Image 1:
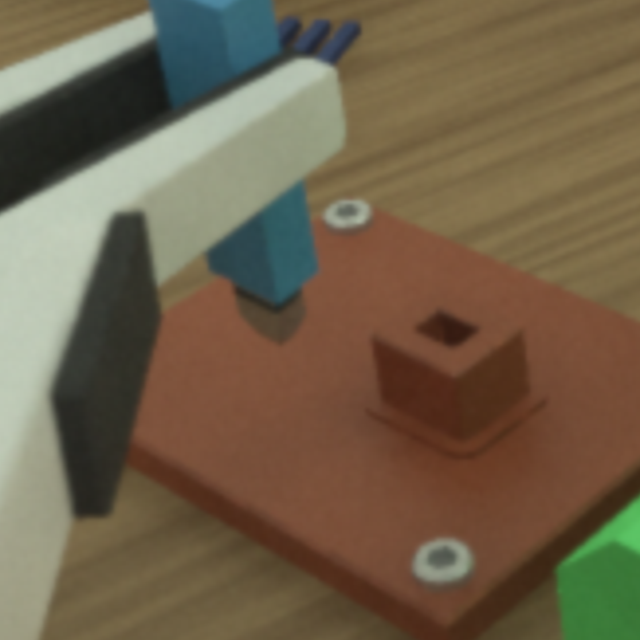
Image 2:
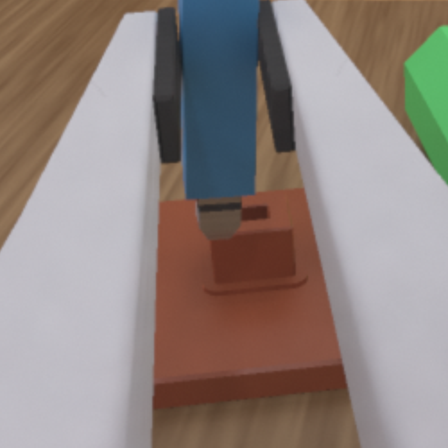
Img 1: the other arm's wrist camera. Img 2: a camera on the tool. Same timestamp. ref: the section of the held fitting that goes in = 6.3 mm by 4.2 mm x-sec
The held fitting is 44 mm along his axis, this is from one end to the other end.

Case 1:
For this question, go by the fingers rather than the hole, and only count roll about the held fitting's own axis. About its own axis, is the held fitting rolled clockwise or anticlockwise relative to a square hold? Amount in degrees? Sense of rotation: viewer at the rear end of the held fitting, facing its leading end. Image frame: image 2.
4 degrees anticlockwise

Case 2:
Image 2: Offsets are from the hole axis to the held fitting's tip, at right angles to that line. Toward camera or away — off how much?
20 mm toward the camera.

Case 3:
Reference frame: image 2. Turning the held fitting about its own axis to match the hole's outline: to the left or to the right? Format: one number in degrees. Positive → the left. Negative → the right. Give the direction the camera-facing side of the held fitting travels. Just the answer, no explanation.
+4

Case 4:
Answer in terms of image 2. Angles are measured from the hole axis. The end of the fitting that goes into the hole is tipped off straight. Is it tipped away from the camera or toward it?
away

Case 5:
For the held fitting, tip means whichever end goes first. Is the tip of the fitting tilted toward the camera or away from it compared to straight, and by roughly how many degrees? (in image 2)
Away from the camera, 3°

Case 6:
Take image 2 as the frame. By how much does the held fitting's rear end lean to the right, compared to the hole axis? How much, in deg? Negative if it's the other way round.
+5

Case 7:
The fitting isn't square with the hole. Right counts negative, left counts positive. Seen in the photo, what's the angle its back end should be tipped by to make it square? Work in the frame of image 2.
5°

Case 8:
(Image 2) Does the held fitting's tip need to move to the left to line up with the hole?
No

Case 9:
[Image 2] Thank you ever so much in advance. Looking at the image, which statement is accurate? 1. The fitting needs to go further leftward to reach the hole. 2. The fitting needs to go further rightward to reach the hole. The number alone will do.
2
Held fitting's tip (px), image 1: [276, 334]
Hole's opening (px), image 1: [446, 328]
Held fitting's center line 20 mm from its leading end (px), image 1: [246, 185]
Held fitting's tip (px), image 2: [218, 235]
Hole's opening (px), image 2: [249, 212]
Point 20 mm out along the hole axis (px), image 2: [240, 108]
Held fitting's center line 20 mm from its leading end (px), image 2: [218, 118]
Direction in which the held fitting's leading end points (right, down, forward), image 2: [-0.02, 0.89, 0.46]
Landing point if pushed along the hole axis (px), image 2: [223, 283]
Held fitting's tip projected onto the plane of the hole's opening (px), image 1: [289, 398]

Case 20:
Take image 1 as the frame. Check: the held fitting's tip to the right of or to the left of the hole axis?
Left

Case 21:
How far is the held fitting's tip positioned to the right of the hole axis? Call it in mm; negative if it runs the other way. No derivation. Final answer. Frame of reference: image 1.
-19

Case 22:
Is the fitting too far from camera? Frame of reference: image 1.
No

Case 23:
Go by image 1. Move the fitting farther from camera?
Yes
